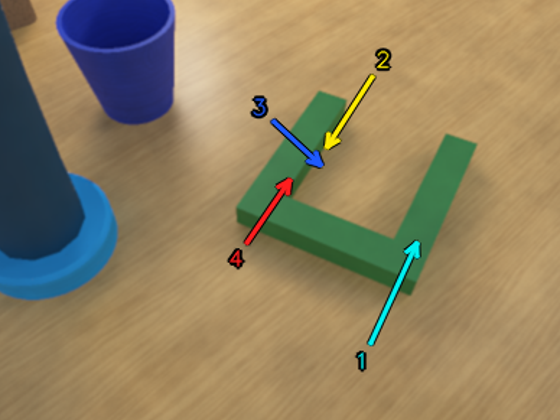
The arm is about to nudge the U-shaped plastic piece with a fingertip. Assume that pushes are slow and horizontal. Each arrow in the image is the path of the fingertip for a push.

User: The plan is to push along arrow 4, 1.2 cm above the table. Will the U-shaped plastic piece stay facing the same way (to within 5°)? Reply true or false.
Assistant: false
